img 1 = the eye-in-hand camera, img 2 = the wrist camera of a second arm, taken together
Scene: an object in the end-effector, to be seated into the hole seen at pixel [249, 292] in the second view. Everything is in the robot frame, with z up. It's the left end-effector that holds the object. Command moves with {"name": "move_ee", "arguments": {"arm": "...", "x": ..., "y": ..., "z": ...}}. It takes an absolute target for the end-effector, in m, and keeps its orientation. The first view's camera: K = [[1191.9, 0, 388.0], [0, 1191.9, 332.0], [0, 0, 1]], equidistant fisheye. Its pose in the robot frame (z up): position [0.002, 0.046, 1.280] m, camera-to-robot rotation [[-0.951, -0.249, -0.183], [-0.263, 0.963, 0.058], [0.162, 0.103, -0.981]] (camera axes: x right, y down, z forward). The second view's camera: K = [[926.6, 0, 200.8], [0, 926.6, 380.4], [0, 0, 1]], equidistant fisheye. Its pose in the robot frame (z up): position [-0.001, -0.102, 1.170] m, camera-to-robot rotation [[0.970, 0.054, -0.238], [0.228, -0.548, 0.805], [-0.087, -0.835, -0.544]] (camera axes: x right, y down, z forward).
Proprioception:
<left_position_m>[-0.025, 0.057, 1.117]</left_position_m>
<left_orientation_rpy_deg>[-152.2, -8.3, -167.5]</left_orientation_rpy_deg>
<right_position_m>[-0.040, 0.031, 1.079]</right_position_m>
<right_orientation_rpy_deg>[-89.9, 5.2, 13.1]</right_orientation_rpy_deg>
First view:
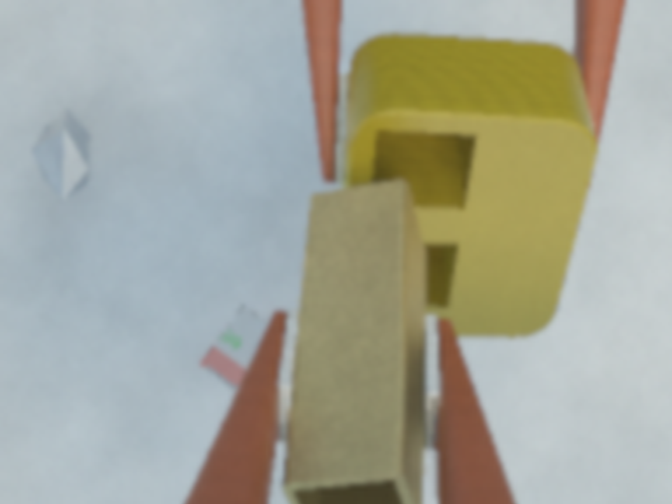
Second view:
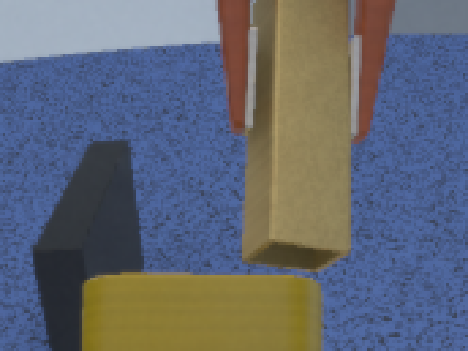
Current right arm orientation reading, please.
[-89.9, 5.2, 13.1]

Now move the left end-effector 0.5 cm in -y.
{"name": "move_ee", "arguments": {"arm": "left", "x": -0.025, "y": 0.052, "z": 1.117}}
